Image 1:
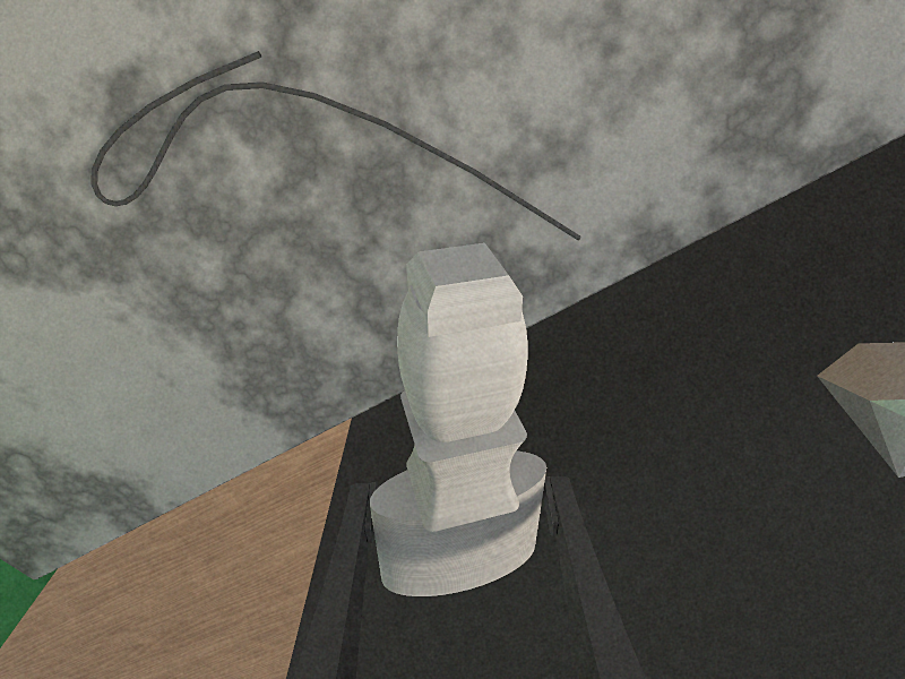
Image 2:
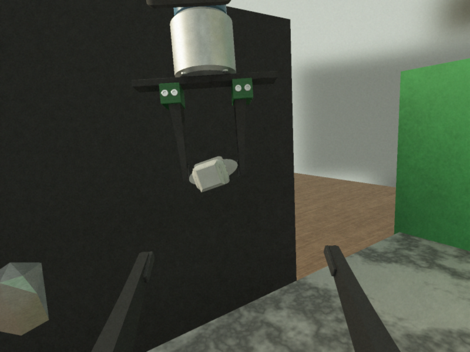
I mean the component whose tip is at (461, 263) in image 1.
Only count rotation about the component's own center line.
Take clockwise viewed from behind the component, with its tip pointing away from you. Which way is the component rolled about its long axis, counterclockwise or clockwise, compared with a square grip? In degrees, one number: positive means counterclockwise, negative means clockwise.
-14.8
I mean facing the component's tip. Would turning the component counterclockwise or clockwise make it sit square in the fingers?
clockwise
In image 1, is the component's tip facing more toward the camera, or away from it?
toward
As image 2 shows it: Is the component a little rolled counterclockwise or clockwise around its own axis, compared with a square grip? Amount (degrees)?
14.8° counterclockwise
